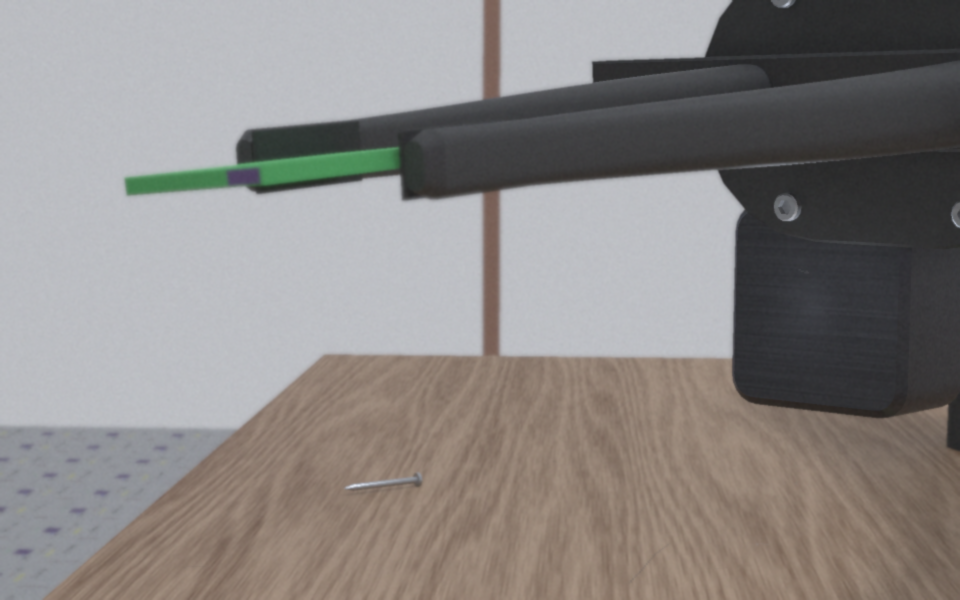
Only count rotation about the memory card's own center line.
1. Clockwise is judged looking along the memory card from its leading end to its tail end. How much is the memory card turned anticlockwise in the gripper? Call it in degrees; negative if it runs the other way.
+4
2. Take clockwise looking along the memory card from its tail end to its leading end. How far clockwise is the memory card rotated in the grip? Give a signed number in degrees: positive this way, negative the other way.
+4
